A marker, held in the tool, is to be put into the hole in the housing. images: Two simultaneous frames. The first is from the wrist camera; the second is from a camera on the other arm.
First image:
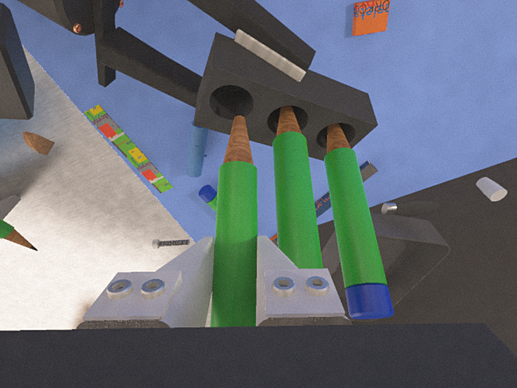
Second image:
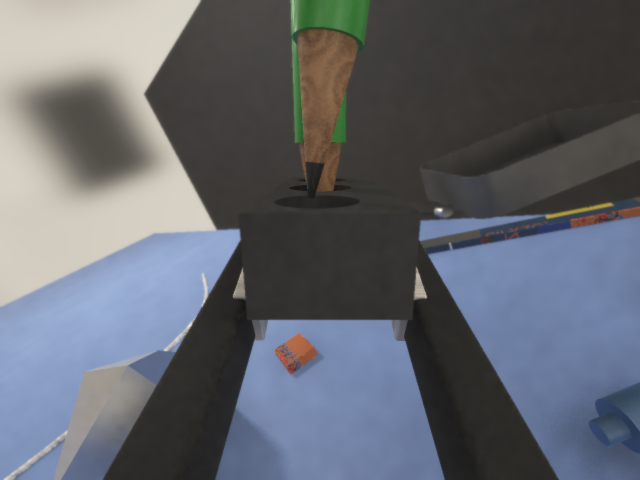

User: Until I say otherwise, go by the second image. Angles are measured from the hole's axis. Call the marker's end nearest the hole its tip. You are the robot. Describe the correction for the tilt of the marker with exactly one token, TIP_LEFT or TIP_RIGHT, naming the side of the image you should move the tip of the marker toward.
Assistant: TIP_RIGHT
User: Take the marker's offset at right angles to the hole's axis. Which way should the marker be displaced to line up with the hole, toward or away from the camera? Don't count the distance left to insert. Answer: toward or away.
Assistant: toward
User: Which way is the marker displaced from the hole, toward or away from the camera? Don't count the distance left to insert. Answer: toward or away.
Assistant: away
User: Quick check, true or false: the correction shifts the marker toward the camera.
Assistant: True
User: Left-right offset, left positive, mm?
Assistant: 2 mm
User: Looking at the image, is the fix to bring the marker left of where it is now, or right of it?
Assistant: The fix is to bring it right.
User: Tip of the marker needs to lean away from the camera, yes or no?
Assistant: Yes
